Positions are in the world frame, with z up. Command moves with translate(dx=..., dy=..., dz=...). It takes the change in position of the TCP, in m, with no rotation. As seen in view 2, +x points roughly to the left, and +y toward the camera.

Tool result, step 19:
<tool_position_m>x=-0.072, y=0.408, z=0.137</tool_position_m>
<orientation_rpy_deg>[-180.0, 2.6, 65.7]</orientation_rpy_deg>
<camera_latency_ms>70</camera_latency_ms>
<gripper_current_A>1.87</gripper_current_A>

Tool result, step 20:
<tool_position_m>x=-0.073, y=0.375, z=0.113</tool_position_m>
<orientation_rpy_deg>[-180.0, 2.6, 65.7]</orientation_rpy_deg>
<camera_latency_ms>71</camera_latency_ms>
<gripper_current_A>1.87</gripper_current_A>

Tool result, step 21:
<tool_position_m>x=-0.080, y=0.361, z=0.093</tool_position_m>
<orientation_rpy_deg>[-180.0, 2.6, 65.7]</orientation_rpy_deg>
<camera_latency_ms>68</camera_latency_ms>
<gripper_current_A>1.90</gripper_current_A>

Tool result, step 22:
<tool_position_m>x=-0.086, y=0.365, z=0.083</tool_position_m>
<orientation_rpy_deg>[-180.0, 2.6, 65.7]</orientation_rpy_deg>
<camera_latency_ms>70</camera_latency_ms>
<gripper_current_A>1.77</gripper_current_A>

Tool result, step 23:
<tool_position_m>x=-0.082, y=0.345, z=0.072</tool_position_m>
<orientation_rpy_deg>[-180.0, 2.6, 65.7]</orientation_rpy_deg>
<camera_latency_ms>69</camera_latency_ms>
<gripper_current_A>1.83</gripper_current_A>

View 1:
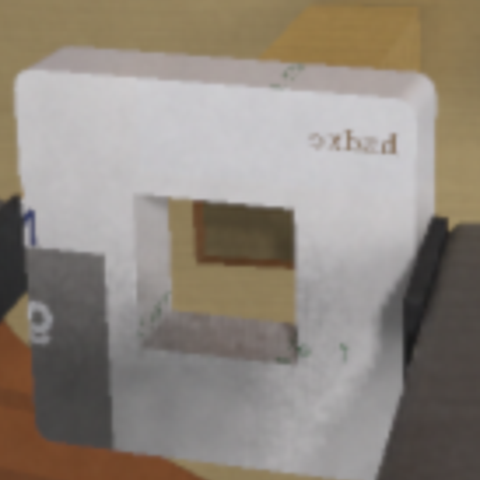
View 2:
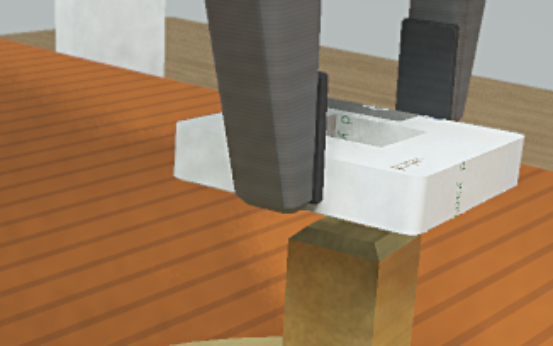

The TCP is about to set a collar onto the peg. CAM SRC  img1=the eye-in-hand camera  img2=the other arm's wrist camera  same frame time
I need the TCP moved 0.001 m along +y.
translate(dx=0.000, dy=0.001, dz=0.000)

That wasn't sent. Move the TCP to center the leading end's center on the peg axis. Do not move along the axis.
translate(dx=-0.001, dy=0.000, dz=0.000)

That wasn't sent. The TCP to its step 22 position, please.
translate(dx=-0.004, dy=0.020, dz=0.011)
